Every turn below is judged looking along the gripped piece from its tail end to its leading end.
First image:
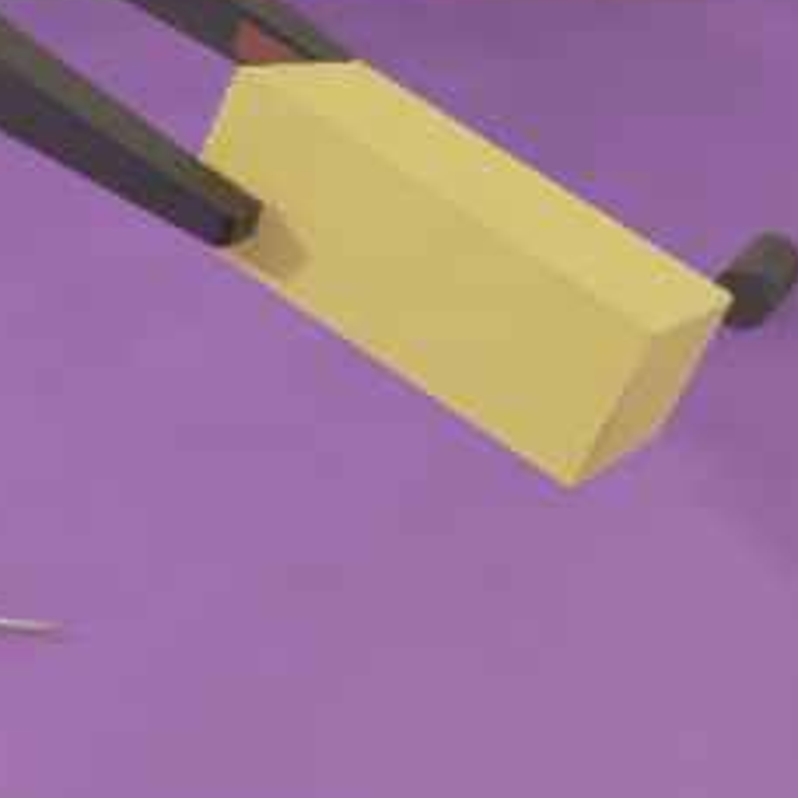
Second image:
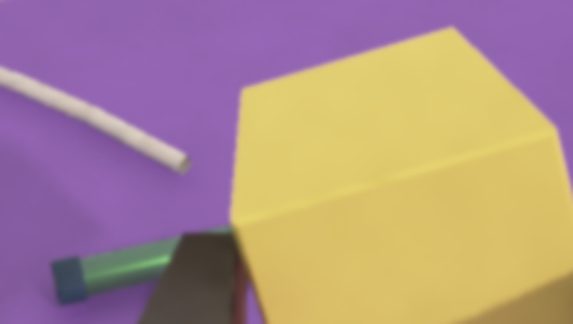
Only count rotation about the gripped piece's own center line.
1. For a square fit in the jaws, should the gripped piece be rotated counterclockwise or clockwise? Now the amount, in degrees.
clockwise, 16 deg
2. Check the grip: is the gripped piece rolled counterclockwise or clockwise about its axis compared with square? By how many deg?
counterclockwise, 16 deg
